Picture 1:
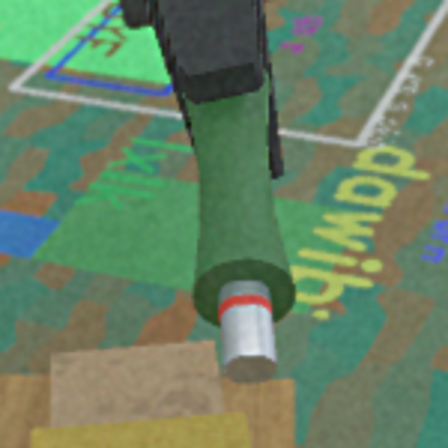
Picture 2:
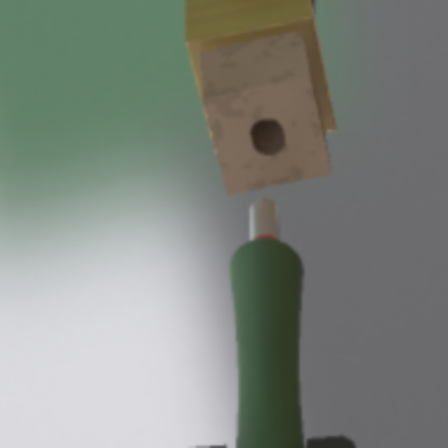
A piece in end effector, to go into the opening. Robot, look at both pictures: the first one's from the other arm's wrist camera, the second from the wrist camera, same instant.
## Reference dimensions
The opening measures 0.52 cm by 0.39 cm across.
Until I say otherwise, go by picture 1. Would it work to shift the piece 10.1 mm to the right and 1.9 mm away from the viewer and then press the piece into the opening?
Not yet. That move goes the wrong way. Swing the piece's rear end 3 deg to the left and 3 deg away from the viewer, pivoting on its tip. Move the piece 10.1 mm to the left and 1.9 mm away from the viewer. Then guide it straight in.
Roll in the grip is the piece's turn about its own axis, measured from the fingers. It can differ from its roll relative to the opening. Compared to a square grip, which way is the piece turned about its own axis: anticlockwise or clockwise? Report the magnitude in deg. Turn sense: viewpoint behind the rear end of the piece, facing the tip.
Anticlockwise, 8 deg
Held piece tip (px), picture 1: (250, 369)
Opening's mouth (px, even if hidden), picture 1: (137, 406)
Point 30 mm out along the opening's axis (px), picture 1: (122, 209)
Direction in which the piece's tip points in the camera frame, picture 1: [0.01, 0.44, -0.90]
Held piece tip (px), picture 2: (265, 212)
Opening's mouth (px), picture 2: (268, 137)
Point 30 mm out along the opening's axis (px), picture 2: (286, 315)
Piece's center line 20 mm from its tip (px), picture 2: (268, 339)
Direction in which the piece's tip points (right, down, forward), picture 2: [-0.01, -0.47, 0.88]
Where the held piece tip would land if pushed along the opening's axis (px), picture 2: (265, 209)
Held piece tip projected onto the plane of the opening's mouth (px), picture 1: (251, 374)
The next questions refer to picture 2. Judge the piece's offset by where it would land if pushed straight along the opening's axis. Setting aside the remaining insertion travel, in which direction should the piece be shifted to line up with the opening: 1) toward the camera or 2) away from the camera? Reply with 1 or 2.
1
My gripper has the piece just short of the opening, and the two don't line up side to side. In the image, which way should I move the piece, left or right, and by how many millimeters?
Right, 1.2 mm
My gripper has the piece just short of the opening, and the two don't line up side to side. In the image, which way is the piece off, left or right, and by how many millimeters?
Left, 1.2 mm
